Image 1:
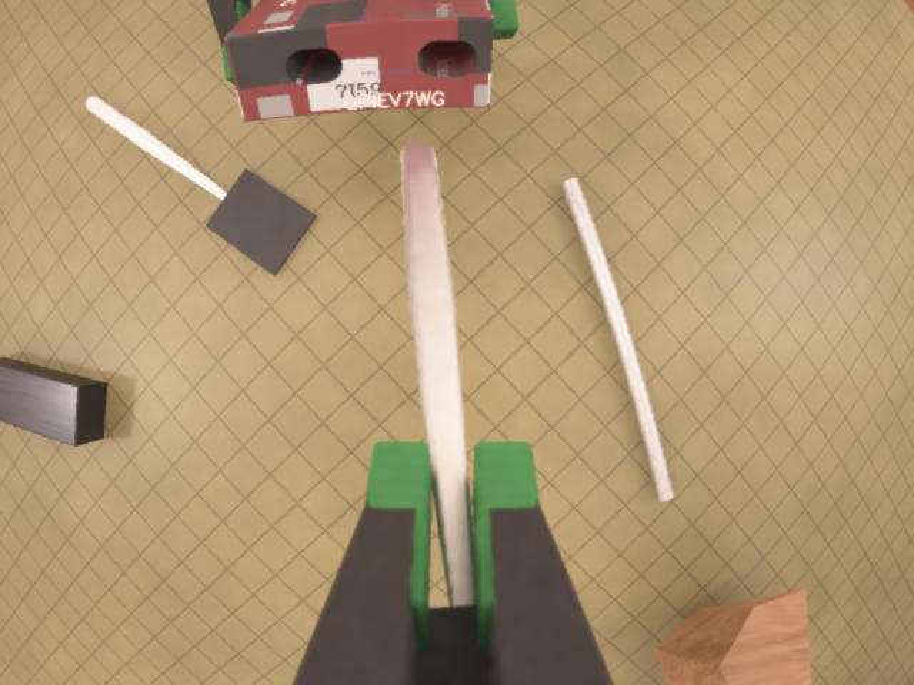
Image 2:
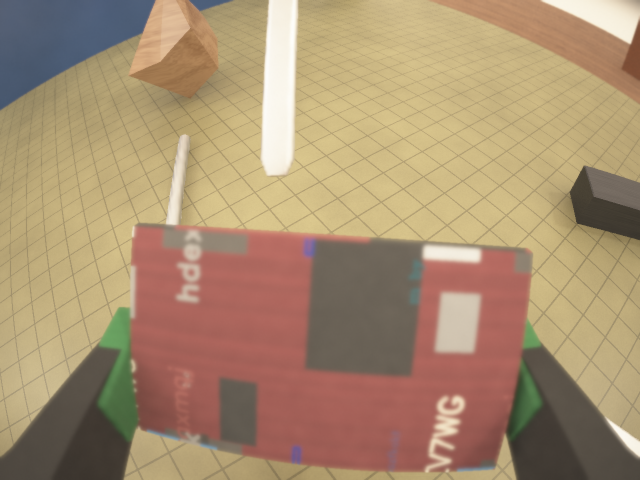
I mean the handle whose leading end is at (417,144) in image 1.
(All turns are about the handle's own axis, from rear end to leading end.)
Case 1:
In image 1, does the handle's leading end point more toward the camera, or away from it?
Away
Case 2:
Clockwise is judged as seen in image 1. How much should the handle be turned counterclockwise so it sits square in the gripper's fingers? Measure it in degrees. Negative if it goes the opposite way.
6
